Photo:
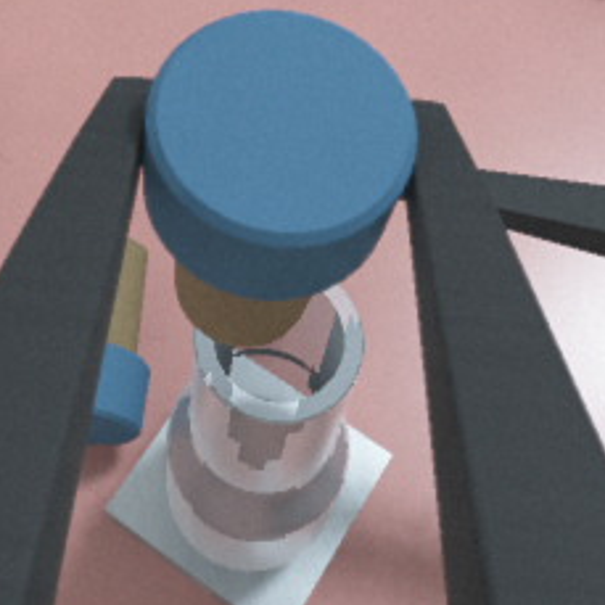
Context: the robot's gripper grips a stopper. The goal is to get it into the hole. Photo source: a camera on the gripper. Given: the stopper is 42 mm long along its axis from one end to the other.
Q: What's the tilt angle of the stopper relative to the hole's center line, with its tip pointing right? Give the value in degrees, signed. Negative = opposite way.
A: -3
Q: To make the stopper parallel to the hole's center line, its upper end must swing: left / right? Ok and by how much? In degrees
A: Left, 3°
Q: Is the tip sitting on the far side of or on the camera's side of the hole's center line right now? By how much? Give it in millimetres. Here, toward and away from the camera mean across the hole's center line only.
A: Camera's side, 6 mm
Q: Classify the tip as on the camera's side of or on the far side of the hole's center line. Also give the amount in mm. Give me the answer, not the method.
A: Camera's side, 6 mm
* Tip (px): [242, 281]
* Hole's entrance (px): [279, 337]
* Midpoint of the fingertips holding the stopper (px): [276, 103]
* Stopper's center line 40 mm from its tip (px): [280, 126]
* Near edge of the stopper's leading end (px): [231, 346]
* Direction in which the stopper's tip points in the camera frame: [-0.08, 0.55, 0.83]
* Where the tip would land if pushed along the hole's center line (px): [232, 368]
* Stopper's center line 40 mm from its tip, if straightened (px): [260, 125]
